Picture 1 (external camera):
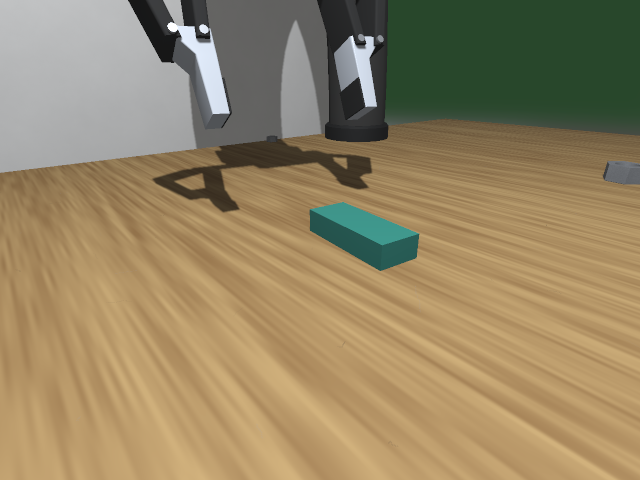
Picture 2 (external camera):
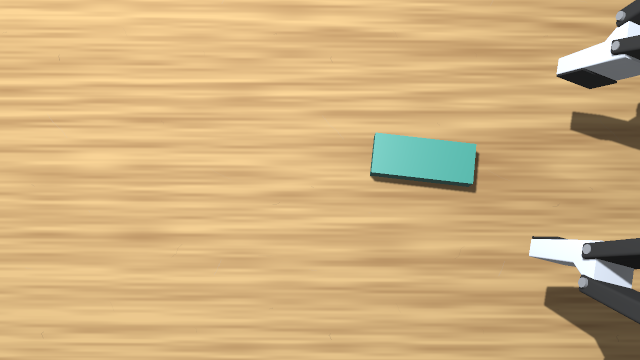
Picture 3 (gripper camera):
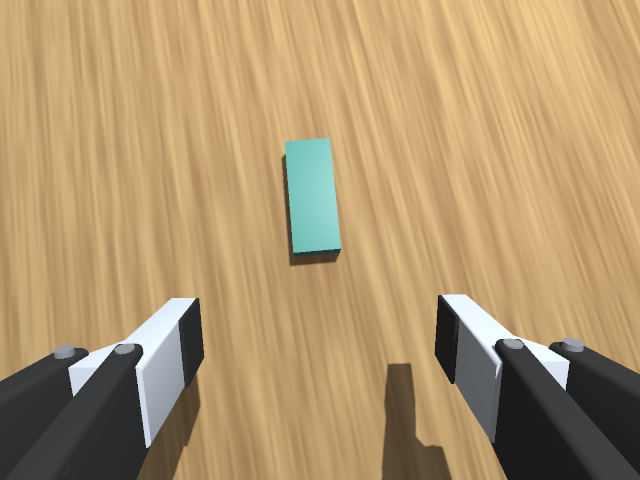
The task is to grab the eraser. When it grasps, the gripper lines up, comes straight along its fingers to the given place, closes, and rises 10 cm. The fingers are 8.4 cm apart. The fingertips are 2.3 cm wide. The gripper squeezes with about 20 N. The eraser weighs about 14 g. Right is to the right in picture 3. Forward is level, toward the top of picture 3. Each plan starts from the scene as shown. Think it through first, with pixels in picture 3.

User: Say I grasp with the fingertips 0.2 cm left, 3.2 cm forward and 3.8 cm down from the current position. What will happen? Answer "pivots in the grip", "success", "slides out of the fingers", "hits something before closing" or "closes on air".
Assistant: Open fingertips: [224, 256] and [404, 254]
Their height above the table: 2.1 cm
Way in: clear.
Between the pads: nothing. They close 0.8 cm short of it.
Answer: closes on air

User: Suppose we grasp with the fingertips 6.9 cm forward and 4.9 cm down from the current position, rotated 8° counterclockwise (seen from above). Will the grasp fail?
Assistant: Open fingertips: [238, 200] and [399, 176]
Their height above the table: 0.9 cm
Way in: clear.
The fingers overlap it by 1.0 cm from their tips.
Width at the pads: 2.2 cm
Once gripped, the pads press on it head-on.
Weight: about 14 g
Center of mass: [312, 197]
The pads can hold that.
Answer: No.

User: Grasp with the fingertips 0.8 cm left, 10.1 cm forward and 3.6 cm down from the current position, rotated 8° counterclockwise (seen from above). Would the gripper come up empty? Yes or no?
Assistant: Open fingertips: [219, 129] and [386, 106]
Their height above the table: 2.2 cm
Way in: clear.
Between the pads: nothing. They close 0.5 cm short of it.
Answer: Yes

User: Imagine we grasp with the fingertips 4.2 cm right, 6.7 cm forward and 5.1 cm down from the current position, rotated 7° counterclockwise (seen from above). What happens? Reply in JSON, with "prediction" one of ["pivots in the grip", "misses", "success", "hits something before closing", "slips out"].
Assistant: Open fingertips: [319, 203] and [478, 182]
Their height above the table: 0.7 cm
Way in: a finger hits the eraser at [304, 232].
Answer: {"prediction": "hits something before closing"}

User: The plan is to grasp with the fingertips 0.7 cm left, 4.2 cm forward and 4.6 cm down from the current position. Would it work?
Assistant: Open fingertips: [219, 240] and [389, 238]
Their height above the table: 1.2 cm
Way in: clear.
The fingers overlap it by 0.4 cm from their tips.
Width at the pads: 2.2 cm
Once gripped, the pads press on it head-on.
Weight: about 14 g
Center of mass: [312, 197]
The pads can hold that.
Answer: Yes.
